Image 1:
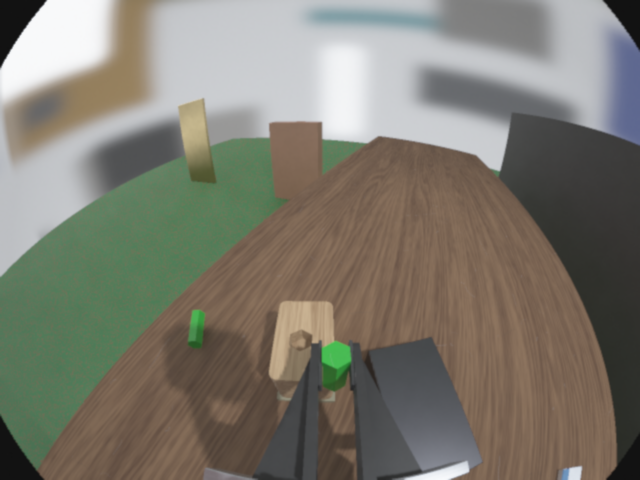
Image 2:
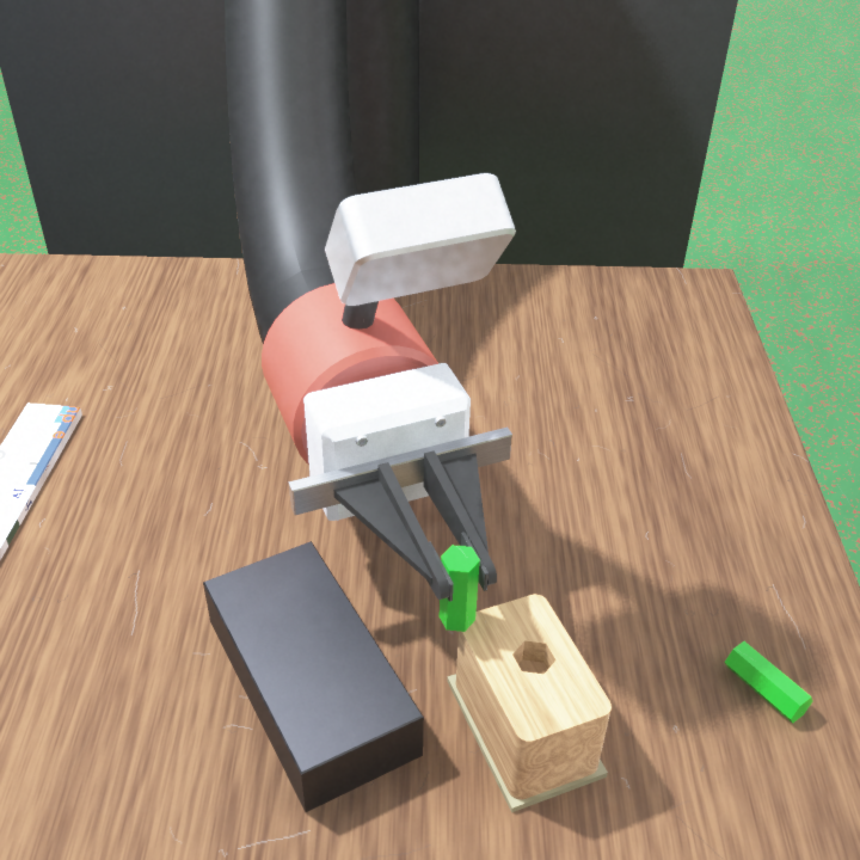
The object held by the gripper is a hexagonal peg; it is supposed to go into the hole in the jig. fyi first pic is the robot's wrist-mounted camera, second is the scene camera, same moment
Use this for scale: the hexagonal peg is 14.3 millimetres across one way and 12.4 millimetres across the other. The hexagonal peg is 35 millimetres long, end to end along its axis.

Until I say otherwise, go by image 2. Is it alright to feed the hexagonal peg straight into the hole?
Not yet. Move the hexagonal peg 31 mm right and 15 mm toward the camera. Then push it straight in.
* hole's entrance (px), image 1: (300, 339)
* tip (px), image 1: (333, 380)
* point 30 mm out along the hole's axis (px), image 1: (296, 311)
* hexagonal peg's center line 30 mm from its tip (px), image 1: (335, 358)
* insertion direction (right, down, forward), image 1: [0.00, 0.82, 0.58]
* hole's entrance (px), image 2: (534, 657)
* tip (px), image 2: (457, 618)
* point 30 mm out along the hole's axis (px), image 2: (541, 605)
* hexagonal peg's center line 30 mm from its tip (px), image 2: (459, 566)
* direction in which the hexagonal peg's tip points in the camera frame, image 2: [-0.02, 0.76, 0.65]
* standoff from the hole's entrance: 0 mm
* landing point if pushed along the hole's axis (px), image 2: (457, 618)
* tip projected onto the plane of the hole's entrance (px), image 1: (333, 380)

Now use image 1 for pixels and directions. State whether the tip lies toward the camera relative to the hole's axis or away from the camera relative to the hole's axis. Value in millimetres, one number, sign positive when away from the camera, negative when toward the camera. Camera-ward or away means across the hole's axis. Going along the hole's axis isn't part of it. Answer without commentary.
-29

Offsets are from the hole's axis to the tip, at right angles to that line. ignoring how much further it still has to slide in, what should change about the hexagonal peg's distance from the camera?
make it farther

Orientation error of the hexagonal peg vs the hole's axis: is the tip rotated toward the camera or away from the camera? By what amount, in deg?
0.0°
